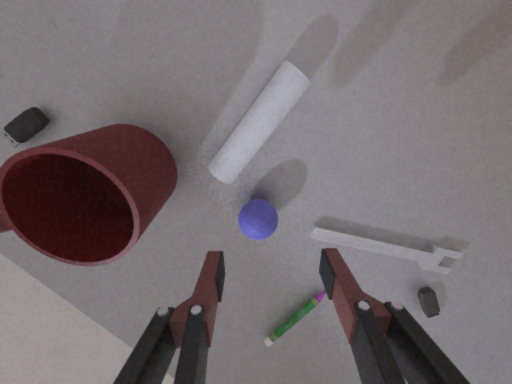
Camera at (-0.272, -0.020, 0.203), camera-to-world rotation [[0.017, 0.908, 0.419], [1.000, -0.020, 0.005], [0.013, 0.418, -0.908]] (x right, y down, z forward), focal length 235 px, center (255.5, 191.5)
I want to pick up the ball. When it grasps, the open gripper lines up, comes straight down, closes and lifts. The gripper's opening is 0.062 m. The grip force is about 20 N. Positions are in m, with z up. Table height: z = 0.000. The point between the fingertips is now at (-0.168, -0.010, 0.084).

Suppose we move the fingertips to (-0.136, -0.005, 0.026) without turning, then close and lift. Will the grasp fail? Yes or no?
Yes

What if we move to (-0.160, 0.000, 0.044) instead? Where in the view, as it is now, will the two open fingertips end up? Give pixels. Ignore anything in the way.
(242, 235) and (318, 234)

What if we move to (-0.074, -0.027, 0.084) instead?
(211, 353) and (287, 351)

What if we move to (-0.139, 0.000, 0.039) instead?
(244, 252) and (315, 250)

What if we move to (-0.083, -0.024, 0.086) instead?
(214, 347) and (292, 345)

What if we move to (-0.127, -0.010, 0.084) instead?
(228, 306) and (314, 304)

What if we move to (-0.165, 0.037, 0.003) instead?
(282, 205) and (346, 203)

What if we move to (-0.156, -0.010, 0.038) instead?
(231, 235) and (304, 234)
